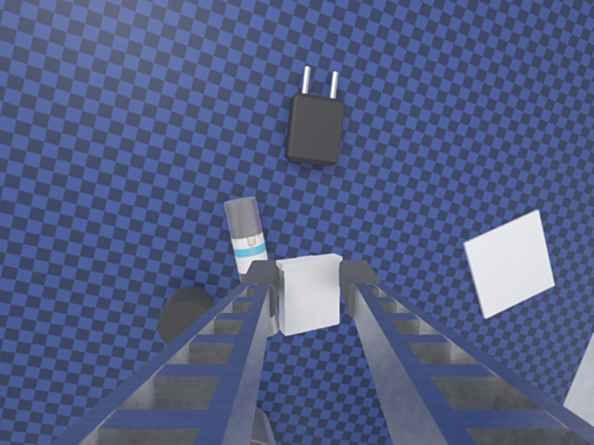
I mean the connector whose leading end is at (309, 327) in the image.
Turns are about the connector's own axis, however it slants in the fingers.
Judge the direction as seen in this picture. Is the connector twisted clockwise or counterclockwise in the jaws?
Counterclockwise
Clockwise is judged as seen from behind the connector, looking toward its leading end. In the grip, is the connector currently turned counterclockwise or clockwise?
Counterclockwise
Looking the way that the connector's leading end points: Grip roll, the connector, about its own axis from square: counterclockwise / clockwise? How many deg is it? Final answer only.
Counterclockwise, 25°
